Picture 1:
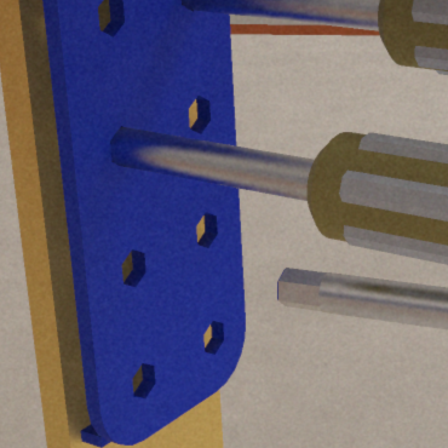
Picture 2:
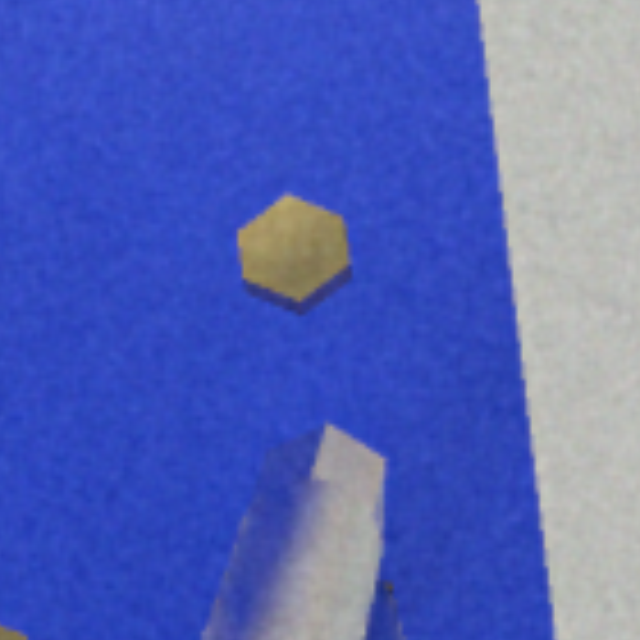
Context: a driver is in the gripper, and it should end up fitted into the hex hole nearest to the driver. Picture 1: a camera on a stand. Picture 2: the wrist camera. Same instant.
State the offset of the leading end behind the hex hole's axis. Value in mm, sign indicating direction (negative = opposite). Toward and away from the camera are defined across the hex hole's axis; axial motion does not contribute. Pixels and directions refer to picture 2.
3.5

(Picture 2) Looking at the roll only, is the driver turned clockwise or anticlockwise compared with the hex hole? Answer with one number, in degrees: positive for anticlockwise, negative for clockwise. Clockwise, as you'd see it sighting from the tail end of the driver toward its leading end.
-8.8

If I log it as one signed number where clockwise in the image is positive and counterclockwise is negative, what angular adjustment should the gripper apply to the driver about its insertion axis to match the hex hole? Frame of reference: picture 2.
-8.8°

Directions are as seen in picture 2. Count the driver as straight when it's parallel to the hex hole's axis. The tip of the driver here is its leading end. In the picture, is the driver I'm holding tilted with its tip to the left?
No

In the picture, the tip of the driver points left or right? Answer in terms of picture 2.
right

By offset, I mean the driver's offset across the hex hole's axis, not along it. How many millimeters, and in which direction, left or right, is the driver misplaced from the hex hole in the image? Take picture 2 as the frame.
0.9 mm, left

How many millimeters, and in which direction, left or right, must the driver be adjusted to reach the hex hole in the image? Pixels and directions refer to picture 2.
0.9 mm, right
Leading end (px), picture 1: [283, 286]
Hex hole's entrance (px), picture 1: [134, 268]
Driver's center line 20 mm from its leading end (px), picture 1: [370, 298]
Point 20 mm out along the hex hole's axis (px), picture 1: [203, 284]
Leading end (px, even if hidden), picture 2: [326, 485]
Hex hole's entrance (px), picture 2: [295, 255]
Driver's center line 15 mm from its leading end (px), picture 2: [300, 579]
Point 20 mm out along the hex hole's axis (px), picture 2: [310, 332]
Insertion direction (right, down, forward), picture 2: [-0.05, -0.12, 0.99]
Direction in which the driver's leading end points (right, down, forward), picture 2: [0.11, -0.15, 0.98]
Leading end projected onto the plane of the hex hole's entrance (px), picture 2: [291, 302]
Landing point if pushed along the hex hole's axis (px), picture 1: [134, 252]
